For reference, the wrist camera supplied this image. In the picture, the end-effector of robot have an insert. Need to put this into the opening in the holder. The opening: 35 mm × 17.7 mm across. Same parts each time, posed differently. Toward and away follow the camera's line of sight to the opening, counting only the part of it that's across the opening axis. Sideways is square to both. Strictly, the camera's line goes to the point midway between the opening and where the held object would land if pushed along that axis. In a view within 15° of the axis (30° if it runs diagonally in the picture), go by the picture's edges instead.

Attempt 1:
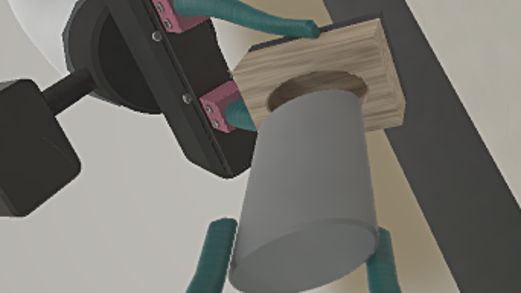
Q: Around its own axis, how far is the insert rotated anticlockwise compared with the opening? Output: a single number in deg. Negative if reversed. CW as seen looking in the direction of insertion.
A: 4

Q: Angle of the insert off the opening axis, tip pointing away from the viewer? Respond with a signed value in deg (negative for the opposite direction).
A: 8

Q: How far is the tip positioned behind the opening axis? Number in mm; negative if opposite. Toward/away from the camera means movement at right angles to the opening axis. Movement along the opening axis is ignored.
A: 2.7

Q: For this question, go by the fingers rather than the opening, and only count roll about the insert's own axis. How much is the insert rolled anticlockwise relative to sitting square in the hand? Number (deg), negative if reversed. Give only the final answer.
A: 27

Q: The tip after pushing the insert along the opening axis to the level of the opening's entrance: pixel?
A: x=315, y=105

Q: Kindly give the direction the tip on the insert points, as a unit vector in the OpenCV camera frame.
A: [-0.01, -0.44, 0.90]

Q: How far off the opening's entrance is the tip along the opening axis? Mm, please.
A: 8.7 mm

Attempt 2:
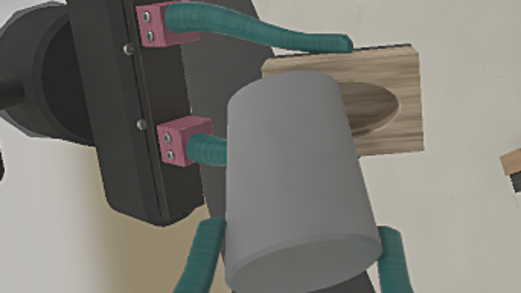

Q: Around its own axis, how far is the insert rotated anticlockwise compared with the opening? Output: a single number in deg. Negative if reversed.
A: 7

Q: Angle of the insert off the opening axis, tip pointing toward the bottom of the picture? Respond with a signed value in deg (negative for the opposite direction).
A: -20

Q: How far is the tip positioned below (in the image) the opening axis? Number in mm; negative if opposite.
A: -5.5

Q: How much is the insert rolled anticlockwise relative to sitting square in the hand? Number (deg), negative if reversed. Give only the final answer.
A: 15

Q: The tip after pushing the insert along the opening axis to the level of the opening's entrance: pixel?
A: x=284, y=92

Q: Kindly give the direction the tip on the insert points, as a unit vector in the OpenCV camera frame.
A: [-0.13, -0.57, 0.81]

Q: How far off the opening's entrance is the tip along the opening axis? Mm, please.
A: Hard to tell from nearly end-on: roughly 0 to 11 mm. A side view would settle it.

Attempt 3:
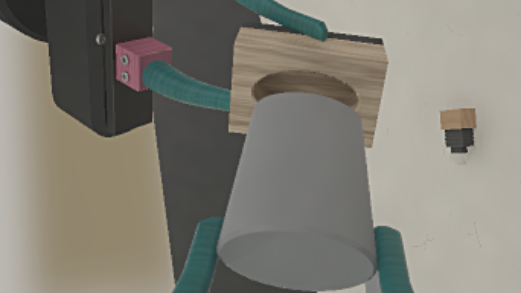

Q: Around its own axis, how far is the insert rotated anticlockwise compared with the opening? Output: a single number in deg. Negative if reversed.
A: -2

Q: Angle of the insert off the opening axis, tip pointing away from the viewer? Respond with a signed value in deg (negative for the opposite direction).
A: 0

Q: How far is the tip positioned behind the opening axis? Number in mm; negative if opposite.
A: 2.4

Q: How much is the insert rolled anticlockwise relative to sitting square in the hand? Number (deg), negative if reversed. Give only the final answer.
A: -6

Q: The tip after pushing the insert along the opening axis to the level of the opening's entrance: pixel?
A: x=308, y=104

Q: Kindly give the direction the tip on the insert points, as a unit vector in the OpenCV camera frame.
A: [0.00, -0.45, 0.89]

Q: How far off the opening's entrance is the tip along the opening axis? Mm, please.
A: 9.4 mm

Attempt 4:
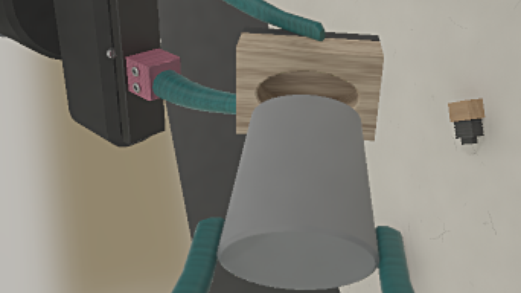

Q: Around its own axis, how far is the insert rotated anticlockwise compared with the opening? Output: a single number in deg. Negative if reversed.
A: 0

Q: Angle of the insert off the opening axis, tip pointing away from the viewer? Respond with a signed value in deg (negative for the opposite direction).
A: 0

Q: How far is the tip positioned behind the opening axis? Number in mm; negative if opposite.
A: 0.0

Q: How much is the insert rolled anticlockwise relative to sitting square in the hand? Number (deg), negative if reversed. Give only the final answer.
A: 0

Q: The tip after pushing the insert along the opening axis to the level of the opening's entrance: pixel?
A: x=307, y=96

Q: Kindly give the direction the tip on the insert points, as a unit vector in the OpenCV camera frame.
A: [-0.01, -0.44, 0.90]

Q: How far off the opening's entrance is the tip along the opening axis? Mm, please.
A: 17.3 mm
